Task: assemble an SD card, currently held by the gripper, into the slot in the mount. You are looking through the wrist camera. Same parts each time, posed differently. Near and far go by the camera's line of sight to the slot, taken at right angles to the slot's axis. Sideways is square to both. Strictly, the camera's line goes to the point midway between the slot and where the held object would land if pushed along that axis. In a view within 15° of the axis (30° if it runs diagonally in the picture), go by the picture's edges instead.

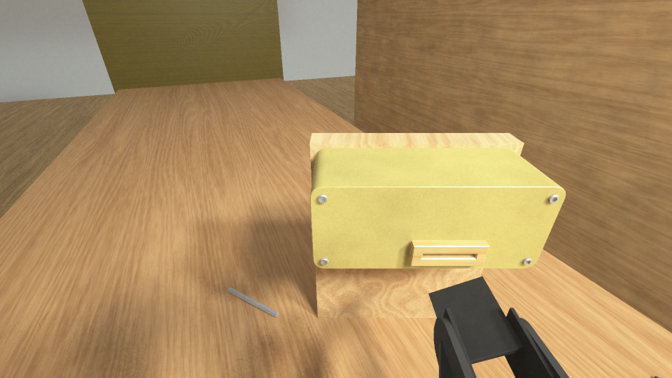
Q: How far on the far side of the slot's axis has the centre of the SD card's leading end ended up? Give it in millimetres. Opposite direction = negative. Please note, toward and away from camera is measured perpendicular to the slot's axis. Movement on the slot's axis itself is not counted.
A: 6.2

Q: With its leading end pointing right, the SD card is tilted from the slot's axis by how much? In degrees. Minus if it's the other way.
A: -1

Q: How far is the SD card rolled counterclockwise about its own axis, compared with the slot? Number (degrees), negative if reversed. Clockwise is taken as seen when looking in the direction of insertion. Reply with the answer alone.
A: 26

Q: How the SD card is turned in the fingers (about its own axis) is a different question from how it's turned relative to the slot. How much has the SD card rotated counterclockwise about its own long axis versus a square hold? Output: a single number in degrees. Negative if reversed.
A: 26

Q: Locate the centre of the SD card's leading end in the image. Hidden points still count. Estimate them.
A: [455, 286]

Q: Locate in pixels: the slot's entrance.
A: [449, 256]

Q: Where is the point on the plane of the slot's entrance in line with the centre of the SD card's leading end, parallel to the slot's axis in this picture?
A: [447, 267]

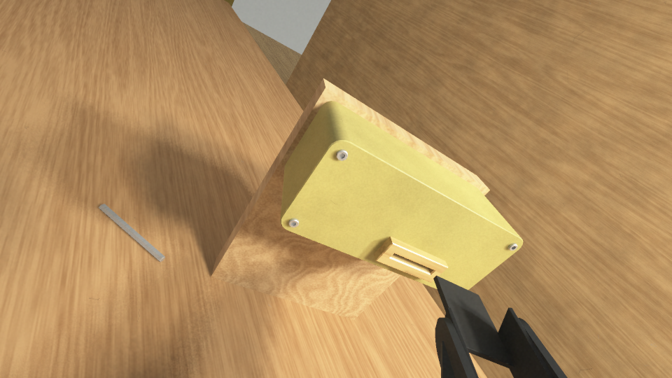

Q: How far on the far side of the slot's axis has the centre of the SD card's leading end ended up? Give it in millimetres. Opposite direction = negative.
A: 11.2

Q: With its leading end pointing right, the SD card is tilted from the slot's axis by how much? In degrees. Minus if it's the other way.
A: 3

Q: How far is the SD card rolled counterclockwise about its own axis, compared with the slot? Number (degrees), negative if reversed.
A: 3

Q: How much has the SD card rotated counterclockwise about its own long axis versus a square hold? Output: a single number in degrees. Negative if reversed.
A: -30

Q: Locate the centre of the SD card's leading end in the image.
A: [456, 286]

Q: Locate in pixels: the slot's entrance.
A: [413, 264]

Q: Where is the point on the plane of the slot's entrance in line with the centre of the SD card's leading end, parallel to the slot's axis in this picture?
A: [446, 268]

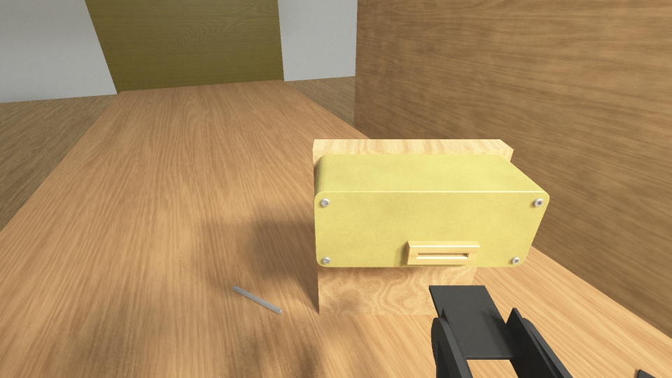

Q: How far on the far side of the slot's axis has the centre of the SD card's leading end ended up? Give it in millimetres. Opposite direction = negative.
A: 0.0

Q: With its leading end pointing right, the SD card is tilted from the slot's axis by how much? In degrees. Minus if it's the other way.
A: 0

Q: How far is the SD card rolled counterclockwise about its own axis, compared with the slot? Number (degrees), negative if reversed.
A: 0

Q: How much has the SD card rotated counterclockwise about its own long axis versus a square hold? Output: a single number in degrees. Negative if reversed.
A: 0

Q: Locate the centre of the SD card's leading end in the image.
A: [456, 286]

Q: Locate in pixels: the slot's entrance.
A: [442, 255]

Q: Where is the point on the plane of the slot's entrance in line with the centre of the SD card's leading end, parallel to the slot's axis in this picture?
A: [442, 255]

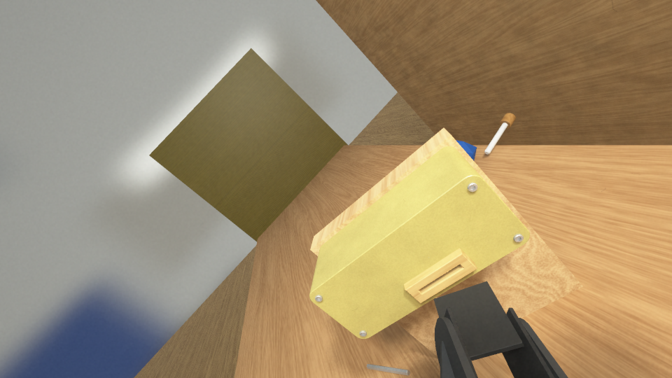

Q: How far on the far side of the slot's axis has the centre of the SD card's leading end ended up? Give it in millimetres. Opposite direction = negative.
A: -3.1

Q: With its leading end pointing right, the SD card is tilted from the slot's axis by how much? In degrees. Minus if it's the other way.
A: -1

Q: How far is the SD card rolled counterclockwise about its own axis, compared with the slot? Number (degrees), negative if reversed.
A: -17

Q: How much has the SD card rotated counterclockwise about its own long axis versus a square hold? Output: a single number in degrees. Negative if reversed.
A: 28

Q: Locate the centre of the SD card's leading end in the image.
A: [460, 291]

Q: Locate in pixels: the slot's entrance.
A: [440, 279]

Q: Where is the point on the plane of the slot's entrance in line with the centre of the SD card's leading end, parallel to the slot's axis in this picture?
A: [452, 271]

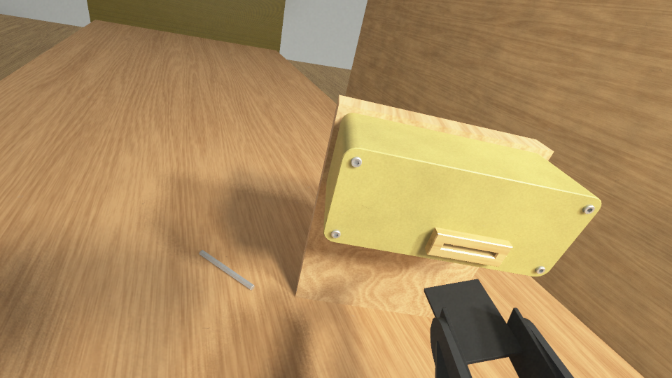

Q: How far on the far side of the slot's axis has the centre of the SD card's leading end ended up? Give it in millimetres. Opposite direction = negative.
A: 8.4

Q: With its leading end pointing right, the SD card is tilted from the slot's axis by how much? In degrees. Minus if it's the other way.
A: -5

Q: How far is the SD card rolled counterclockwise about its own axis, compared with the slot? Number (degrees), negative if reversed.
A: 19

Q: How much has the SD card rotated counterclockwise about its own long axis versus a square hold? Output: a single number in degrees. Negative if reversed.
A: 7

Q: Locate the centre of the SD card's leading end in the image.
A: [450, 284]

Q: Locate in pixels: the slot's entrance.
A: [469, 251]

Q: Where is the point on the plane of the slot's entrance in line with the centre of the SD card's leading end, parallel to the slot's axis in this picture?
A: [446, 273]

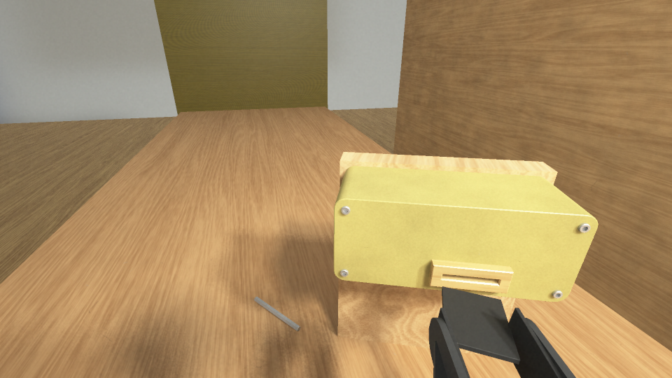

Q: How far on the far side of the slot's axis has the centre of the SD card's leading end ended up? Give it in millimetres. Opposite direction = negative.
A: 3.0

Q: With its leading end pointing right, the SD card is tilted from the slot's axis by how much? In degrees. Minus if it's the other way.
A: 6

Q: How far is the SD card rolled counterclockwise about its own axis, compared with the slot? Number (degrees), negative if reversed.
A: -2

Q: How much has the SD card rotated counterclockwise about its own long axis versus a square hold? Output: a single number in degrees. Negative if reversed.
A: -4

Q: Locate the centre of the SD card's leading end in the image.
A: [470, 294]

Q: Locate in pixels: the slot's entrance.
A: [470, 279]

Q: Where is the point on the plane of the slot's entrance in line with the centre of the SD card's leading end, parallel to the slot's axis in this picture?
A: [467, 285]

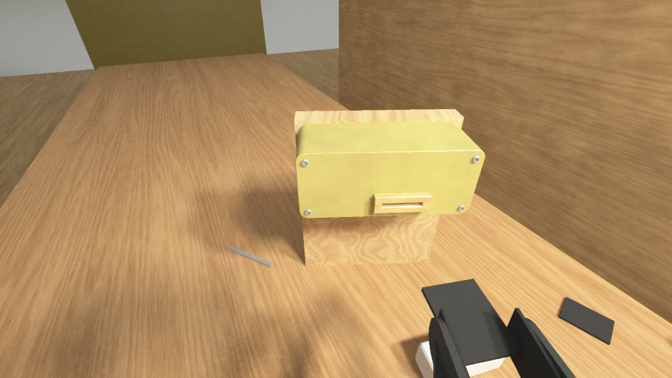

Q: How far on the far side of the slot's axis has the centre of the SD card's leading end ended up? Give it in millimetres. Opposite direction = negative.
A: -1.4

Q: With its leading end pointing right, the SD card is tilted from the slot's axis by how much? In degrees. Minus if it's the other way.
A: -7

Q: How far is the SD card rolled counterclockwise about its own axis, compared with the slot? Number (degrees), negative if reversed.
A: 0

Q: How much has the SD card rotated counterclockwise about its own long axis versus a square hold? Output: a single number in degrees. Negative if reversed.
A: 0

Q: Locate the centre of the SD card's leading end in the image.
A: [447, 284]

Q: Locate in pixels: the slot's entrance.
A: [402, 205]

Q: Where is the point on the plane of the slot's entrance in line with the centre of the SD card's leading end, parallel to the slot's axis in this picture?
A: [411, 199]

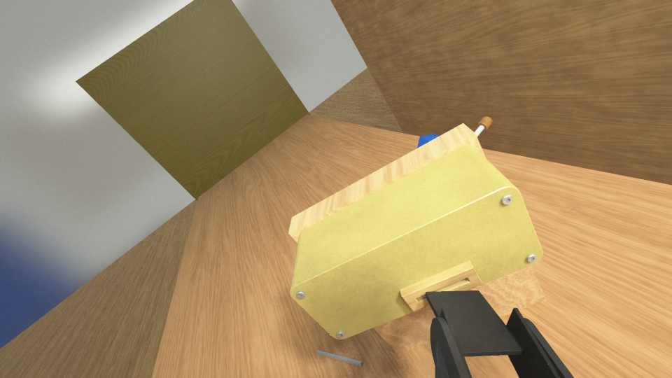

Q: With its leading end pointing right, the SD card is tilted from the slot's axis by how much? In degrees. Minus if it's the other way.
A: -8

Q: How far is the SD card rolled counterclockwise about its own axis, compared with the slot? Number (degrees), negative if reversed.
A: -34

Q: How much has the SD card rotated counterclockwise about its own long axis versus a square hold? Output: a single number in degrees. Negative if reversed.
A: -1

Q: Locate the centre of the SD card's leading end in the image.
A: [451, 292]

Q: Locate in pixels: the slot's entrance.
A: [441, 290]

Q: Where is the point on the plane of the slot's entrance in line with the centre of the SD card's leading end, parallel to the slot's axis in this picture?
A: [450, 289]
